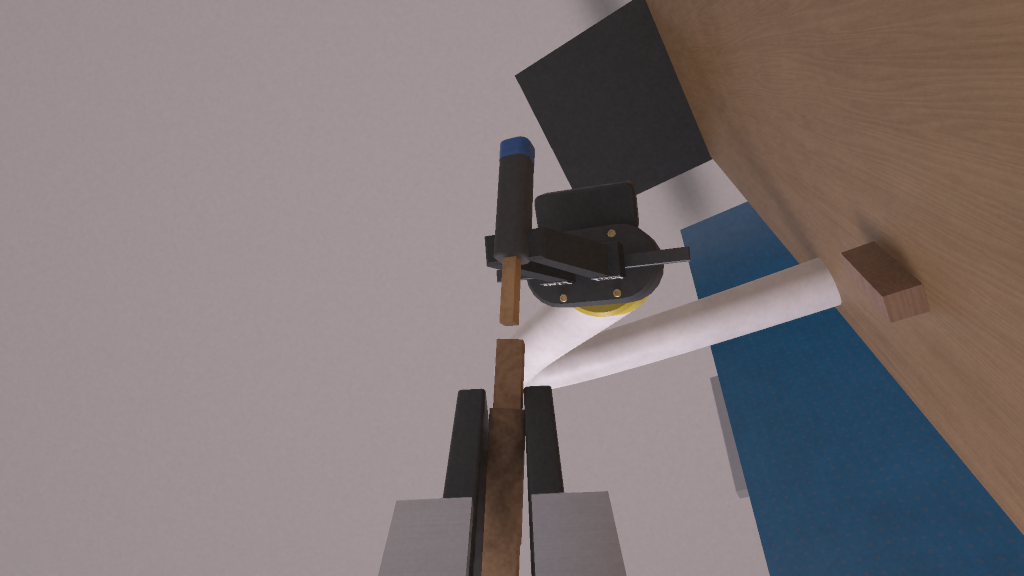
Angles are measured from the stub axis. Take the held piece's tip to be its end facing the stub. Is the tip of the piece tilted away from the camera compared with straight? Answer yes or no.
no
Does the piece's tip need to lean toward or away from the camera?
It needs to lean away from the camera.
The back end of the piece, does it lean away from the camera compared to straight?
Yes
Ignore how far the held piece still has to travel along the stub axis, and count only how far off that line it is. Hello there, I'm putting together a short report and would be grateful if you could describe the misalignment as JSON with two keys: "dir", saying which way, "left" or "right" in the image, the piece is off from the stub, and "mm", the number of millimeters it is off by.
{"dir": "right", "mm": 1.1}
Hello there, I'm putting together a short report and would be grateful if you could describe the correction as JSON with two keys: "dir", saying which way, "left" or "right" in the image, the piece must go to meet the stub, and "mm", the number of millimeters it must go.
{"dir": "left", "mm": 1.1}
